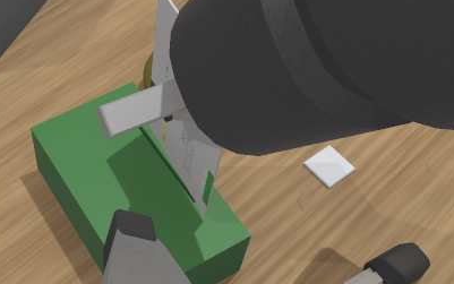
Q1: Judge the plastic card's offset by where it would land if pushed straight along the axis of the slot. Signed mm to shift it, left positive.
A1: 6 mm

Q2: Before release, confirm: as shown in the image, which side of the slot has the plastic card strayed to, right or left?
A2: Right

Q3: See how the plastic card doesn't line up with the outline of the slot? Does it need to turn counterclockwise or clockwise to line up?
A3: counterclockwise

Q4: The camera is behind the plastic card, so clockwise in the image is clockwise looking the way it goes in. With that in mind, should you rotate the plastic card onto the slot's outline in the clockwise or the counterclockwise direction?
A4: Rotate it in the counterclockwise direction.

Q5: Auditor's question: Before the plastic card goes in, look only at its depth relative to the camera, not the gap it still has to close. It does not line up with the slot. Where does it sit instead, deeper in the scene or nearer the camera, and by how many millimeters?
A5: Nearer the camera, 8 mm

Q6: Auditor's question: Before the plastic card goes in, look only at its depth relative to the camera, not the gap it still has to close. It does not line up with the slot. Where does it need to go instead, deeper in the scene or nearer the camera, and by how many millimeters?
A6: Deeper in the scene, 8 mm
